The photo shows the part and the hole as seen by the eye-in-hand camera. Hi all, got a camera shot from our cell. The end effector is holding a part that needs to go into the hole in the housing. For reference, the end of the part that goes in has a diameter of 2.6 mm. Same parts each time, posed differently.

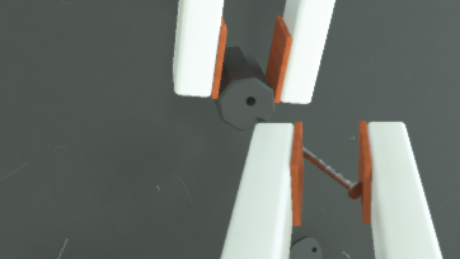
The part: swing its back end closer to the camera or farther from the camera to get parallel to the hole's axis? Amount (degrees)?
Closer, 6°

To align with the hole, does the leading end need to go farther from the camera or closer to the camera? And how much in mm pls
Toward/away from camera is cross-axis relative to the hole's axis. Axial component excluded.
Closer, 3.7 mm

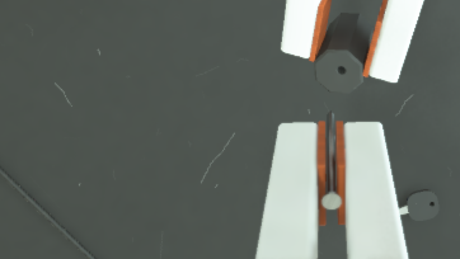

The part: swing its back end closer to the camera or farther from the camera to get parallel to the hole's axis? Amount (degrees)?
Farther, 11°

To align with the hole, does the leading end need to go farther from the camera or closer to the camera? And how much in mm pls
Closer, 3.0 mm

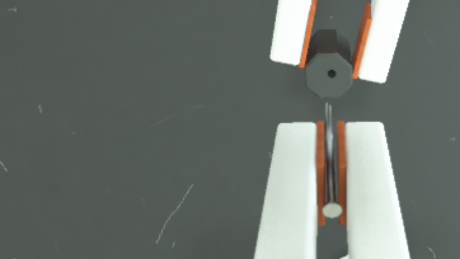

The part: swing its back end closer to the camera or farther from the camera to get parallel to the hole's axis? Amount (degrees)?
Closer, 8°

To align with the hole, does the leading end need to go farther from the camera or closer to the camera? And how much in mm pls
Closer, 0.3 mm

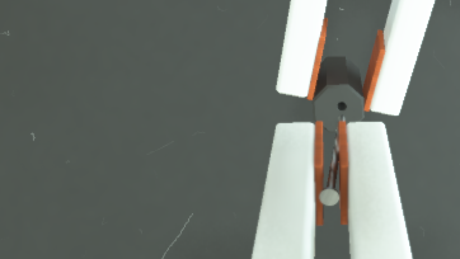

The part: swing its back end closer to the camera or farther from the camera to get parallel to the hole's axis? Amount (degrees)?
Farther, 1°

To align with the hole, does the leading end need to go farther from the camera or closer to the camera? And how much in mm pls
Farther, 0.5 mm
